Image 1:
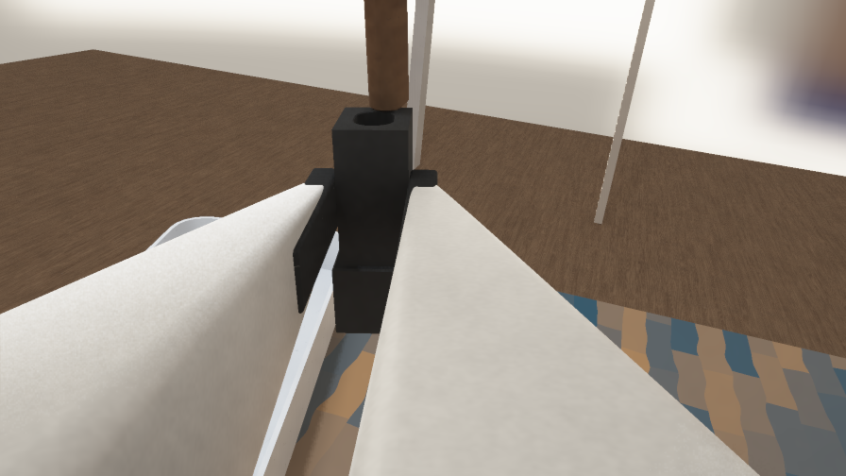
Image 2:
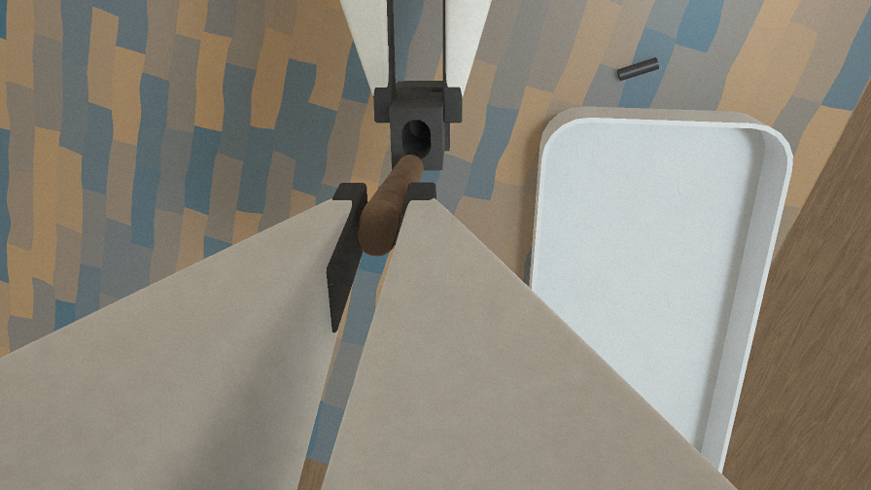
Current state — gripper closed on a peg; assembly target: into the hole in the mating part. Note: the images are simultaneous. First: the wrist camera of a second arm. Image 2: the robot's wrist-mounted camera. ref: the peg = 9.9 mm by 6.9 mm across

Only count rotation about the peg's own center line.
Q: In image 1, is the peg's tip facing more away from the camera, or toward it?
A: away

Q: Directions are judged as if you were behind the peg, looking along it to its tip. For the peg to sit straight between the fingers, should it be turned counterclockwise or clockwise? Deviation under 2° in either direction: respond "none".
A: counterclockwise

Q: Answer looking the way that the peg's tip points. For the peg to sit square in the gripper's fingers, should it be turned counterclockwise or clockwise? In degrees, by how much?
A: 18° counterclockwise
